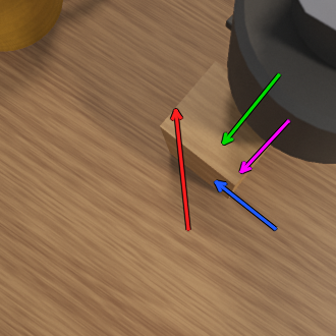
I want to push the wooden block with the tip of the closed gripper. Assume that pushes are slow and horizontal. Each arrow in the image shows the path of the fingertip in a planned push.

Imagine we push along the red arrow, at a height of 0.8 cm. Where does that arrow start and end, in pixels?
From [188, 229] to [175, 110]

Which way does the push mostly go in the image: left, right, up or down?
up

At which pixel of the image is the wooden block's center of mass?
[222, 137]

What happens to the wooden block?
It slides, and turns clockwise by about 40° (seen from above).
